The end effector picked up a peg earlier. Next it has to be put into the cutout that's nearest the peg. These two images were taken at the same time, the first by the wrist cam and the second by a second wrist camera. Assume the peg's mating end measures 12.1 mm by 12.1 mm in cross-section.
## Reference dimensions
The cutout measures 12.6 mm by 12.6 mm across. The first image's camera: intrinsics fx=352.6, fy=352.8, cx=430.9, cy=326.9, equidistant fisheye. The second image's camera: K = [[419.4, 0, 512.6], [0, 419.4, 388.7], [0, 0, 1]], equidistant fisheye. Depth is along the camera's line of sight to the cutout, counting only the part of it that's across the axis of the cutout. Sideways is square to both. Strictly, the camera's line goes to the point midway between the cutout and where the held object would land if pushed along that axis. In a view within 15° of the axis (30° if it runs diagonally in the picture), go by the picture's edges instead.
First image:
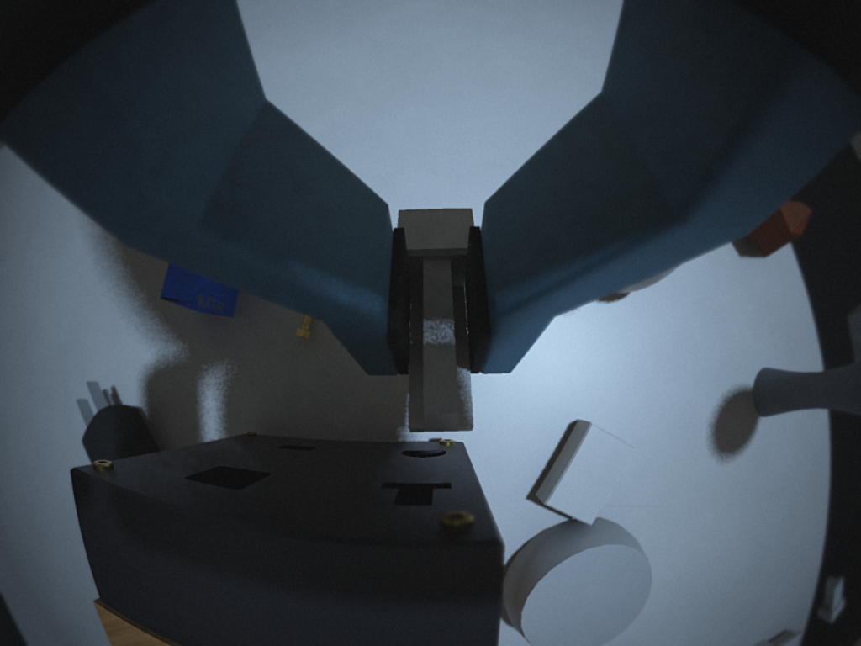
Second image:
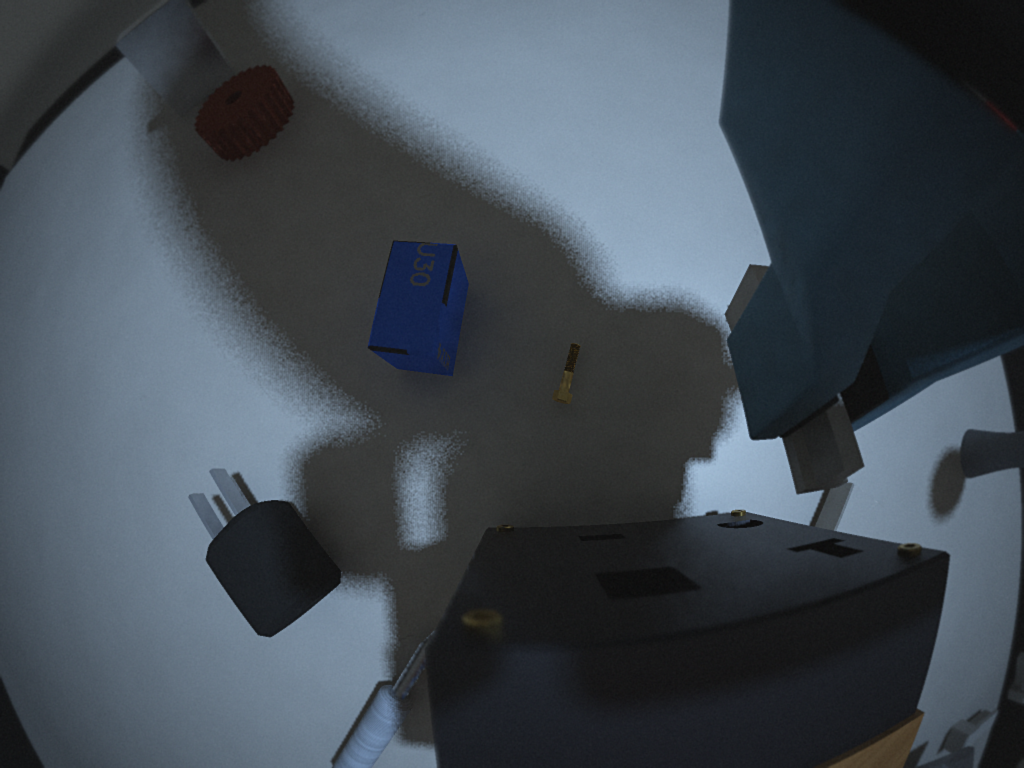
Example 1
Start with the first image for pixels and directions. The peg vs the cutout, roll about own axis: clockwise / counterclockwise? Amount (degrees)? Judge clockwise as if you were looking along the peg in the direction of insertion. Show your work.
Across its leading end, its midline runs from [407, 424] to [475, 422]
Matched to the cutout, that would run from [407, 424] to [475, 422]
So it's rolled about 0°
So: 0 degrees

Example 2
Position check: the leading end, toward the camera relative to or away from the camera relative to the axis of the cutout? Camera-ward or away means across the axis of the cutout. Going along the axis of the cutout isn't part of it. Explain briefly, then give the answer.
The first image: leading end at [441, 423], cutout at [415, 493]
The second image: leading end at [836, 480], cutout at [830, 548]
Let g be the gap along the axis, d the offset away from the first image's camera, and s the offset to the right in the first image
s ≈ 4.7 mm
In the first image it looks 12.3 mm out along the axis: 0.95 g + 0.31 d - 0.01 s = 12.3
In the second image it looks 0.6 mm across the axis (right is positive): -0.7 d + 0.72 s = 0.6
Solving: g = 11.7 mm, d = 4.0 mm
So: away

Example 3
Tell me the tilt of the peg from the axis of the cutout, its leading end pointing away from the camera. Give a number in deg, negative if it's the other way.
-22

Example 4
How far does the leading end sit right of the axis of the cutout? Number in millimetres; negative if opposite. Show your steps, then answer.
Leading end at [441, 423], cutout at [415, 493]
Gap along the axis ≈ 11.7 mm
Pushed straight in, it lands at [441, 486]
Its miss has a component of 26.9 px right
Scale that way ≈ 5.72 px/mm
Offset = 26.9 / 5.72 = 4.7 mm
So: 4.7
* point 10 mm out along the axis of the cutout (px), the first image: [413, 436]
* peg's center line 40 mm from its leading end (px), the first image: [436, 254]
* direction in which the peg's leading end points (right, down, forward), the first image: [0.01, 0.86, -0.52]
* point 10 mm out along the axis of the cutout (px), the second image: [832, 493]
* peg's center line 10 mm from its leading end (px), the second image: [822, 432]
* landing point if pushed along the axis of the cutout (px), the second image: [834, 541]

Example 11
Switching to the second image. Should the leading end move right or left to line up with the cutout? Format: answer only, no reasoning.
left

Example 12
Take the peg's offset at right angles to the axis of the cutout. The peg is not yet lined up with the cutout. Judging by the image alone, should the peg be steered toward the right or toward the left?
Toward the left
